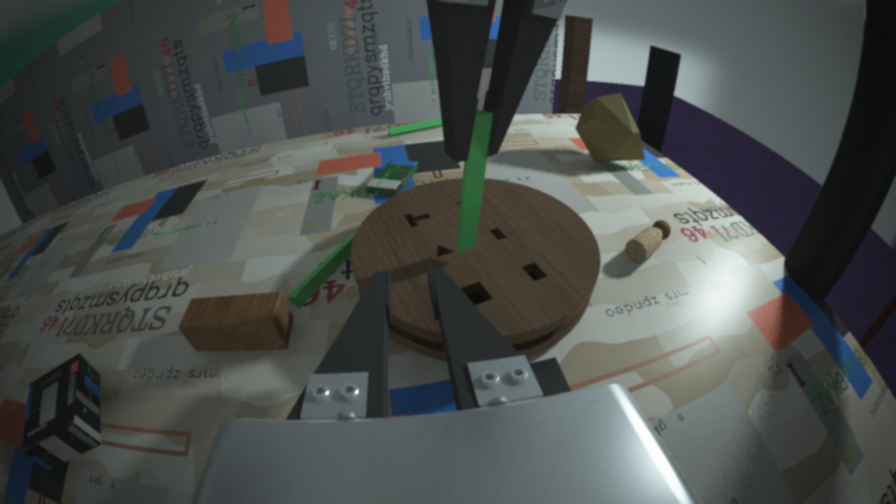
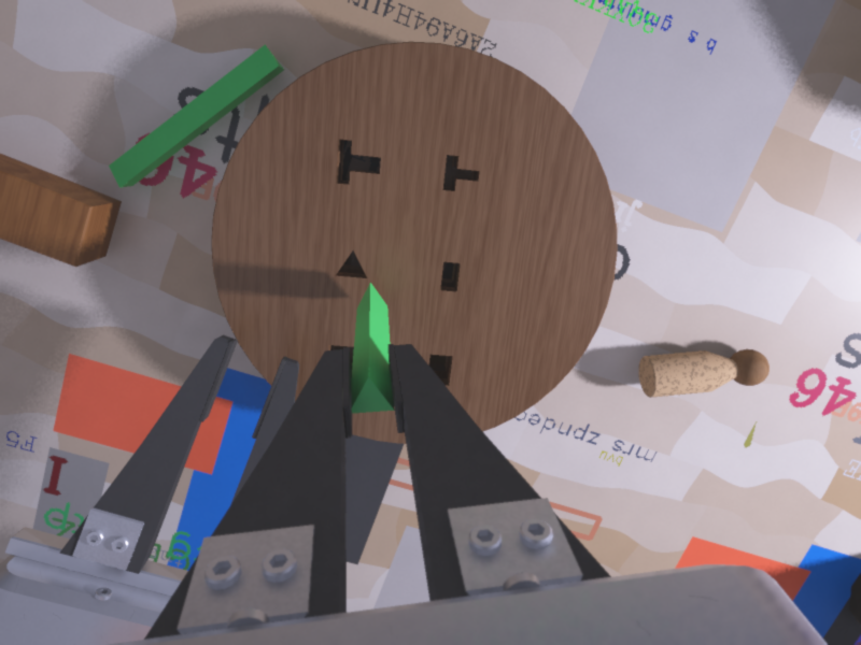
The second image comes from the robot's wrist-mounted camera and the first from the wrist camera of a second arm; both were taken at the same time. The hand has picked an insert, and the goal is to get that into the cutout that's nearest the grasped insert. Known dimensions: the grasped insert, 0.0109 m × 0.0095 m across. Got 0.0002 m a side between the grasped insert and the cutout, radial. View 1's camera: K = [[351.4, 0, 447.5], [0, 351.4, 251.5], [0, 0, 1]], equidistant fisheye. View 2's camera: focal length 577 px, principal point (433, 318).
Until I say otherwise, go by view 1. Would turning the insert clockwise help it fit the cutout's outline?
Yes.

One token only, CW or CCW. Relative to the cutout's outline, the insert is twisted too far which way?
CCW

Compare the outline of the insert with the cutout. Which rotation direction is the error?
Counterclockwise

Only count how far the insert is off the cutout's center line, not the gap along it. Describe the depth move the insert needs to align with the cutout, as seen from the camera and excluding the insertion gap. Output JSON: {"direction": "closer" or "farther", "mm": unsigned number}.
{"direction": "farther", "mm": 5}

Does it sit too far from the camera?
No.

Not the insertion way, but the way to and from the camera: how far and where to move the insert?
5 mm farther from the camera

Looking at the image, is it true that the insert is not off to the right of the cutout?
No

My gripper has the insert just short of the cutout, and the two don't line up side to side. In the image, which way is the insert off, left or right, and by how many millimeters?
Right, 11 mm

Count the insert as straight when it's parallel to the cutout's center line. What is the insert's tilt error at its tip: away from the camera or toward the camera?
The tip is off by 3° away from the camera.

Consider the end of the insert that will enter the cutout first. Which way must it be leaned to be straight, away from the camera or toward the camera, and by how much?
Toward the camera, 3°

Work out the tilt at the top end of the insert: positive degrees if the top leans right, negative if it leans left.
+4°

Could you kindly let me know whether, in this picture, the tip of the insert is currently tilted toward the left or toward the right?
The tip is tilted toward the left.
